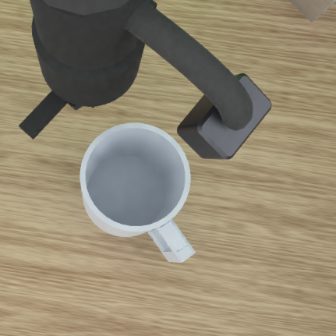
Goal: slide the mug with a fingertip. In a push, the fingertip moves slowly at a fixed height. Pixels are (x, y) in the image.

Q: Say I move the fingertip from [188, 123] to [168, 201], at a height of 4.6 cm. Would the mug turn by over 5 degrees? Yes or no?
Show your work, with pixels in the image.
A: In the image, it goes mostly down.
The center of mass is at [133, 193].
The push's line passes right of the center of mass.
Pushing down, right of the center of mass, turns it clockwise.
Answer: Yes
